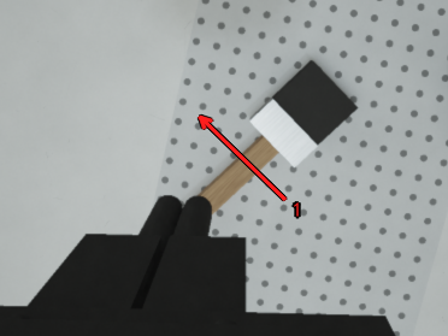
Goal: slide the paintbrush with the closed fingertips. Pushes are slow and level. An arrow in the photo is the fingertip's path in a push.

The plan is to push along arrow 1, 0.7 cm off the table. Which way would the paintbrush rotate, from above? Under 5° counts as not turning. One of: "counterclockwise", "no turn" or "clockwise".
clockwise
